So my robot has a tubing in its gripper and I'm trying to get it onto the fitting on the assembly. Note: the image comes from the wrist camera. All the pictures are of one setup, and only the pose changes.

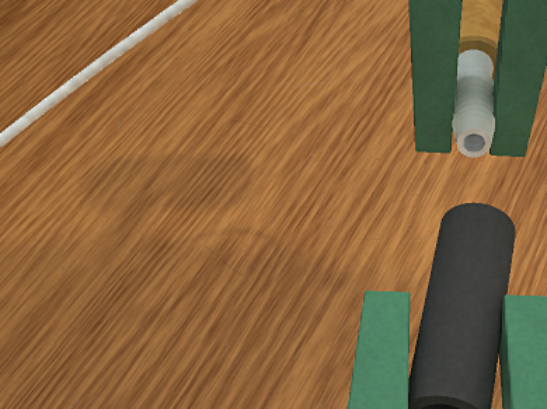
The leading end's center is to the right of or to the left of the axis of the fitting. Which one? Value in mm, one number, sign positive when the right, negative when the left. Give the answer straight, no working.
0

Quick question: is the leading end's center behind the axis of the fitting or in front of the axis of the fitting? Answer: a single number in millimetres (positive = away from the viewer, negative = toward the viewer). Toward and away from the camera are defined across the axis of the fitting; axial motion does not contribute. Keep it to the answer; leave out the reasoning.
2

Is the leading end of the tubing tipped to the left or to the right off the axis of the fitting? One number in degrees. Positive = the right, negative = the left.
8

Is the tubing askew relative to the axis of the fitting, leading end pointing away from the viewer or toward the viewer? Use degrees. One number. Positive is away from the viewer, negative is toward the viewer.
-8
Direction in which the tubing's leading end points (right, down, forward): [0.15, -0.77, 0.61]

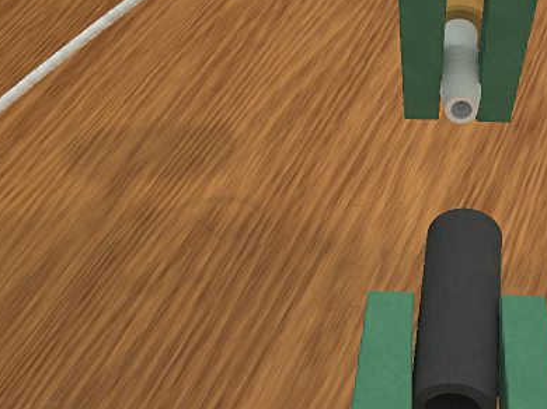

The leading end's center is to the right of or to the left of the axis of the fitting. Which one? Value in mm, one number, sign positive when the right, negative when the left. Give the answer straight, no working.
0

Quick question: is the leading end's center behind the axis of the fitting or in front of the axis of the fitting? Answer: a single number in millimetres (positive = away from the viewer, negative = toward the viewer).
3

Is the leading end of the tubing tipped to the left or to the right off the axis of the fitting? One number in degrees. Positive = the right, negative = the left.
4

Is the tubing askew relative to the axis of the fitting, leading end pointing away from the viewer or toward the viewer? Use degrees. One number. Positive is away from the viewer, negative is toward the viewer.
1
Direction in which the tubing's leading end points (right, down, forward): [0.07, -0.71, 0.70]

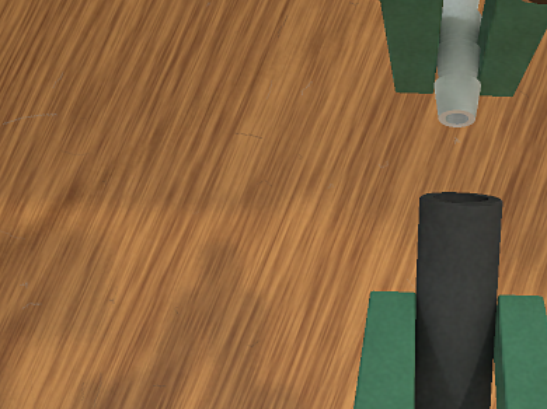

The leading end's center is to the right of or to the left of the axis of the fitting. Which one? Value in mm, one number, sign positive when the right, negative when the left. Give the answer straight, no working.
1

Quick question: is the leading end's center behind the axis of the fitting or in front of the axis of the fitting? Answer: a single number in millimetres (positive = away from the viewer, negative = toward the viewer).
-12

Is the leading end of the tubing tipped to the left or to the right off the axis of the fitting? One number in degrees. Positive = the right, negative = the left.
2

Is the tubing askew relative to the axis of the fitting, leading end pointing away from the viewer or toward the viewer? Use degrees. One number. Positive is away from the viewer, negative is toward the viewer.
-31
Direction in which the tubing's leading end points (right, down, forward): [0.04, -0.97, -0.25]

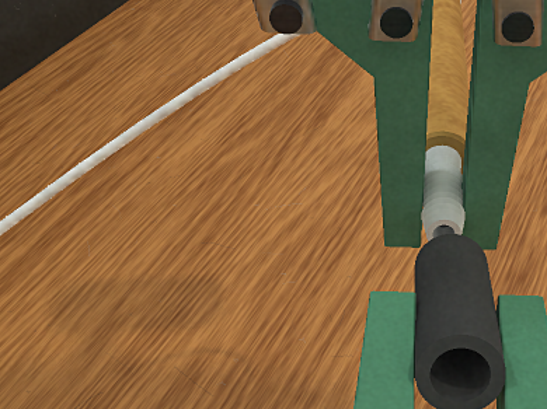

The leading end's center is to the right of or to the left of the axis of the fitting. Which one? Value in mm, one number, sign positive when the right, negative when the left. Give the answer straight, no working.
1

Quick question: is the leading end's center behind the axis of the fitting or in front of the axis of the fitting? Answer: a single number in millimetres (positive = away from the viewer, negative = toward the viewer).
1

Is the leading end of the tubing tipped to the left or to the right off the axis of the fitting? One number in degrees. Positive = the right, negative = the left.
-1

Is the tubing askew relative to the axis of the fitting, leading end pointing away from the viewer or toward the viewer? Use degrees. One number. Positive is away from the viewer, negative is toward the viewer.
11
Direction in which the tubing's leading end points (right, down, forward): [-0.01, -0.43, 0.90]

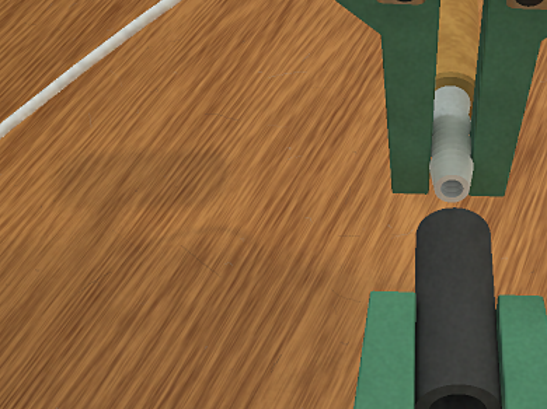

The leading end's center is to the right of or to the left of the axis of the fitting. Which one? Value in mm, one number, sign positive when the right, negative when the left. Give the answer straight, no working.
0

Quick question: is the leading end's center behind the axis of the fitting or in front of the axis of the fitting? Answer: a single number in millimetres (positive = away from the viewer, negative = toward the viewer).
0

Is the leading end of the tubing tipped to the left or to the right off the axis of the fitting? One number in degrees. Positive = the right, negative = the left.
0

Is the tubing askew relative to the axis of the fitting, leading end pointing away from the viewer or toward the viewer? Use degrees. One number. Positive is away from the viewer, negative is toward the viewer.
0
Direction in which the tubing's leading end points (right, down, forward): [0.00, -0.71, 0.70]

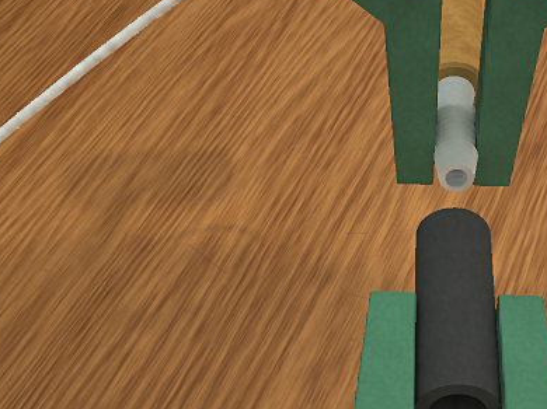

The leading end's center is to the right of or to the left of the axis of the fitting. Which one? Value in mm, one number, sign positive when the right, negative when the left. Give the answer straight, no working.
-1

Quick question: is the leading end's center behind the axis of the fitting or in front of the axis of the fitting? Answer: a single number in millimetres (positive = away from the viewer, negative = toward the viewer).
1

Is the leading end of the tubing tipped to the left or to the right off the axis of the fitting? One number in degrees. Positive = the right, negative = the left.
0

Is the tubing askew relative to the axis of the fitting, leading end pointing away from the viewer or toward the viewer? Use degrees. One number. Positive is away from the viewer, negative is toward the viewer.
0
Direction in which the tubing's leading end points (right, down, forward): [0.00, -0.71, 0.70]
